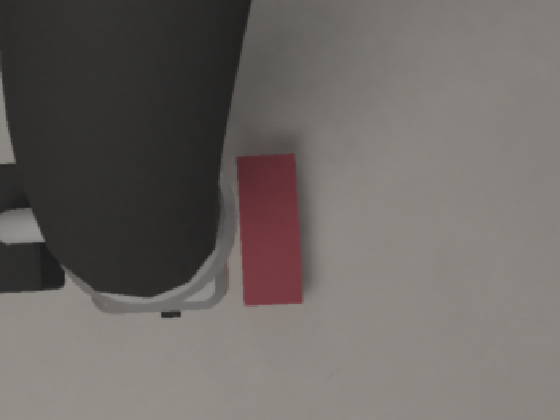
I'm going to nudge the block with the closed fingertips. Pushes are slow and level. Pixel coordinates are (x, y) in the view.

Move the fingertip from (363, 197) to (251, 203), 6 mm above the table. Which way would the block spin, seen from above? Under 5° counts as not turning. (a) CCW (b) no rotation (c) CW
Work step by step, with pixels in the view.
In the view, it goes mostly left.
The center of mass is at (269, 230).
The push's line passes above the center of mass.
Pushing left, above the center of mass, turns it counterclockwise.
Answer: a
